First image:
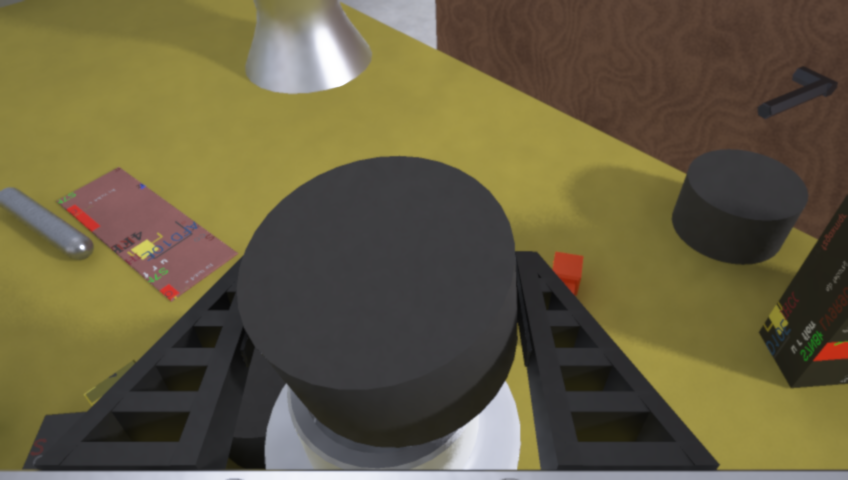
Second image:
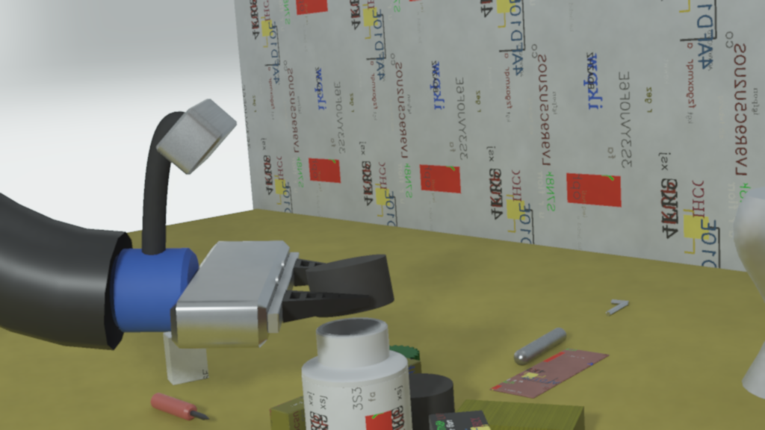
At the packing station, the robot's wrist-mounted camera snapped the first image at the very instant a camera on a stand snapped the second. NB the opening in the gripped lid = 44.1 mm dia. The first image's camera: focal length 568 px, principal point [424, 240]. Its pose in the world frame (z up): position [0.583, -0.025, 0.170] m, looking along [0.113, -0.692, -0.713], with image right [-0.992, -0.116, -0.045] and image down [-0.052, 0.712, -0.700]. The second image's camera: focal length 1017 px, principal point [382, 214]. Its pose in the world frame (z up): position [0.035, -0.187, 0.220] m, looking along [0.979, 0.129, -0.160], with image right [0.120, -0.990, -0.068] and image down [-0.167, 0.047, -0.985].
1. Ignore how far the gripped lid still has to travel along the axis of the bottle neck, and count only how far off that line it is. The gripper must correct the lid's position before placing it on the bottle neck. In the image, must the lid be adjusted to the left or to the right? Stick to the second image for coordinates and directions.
To the left
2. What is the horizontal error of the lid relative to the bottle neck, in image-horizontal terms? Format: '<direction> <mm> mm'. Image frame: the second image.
right 3 mm
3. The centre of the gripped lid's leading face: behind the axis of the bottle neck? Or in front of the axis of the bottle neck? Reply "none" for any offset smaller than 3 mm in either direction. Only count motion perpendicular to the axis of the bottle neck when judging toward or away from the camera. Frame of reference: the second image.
in front
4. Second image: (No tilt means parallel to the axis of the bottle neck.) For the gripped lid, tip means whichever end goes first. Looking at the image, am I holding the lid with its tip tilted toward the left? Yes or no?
No
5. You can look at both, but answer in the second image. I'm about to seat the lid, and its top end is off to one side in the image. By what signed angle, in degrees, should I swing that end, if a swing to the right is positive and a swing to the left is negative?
7°
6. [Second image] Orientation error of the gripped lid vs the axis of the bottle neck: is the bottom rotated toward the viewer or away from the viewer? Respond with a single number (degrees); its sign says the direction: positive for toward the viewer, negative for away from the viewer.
+6
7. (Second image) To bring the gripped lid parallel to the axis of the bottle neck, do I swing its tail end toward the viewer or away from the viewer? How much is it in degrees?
6° toward
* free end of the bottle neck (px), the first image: [383, 375]
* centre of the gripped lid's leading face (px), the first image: [401, 331]
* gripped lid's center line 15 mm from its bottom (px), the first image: [386, 292]
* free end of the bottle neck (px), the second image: [351, 326]
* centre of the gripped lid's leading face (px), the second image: [354, 307]
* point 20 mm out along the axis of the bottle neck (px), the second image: [349, 293]
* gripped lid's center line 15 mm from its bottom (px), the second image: [349, 282]
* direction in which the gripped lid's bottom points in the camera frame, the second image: [0.19, 0.98, 0.06]
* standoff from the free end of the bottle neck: 12 mm
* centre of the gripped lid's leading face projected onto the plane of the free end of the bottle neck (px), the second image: [356, 328]
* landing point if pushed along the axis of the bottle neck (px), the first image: [405, 364]
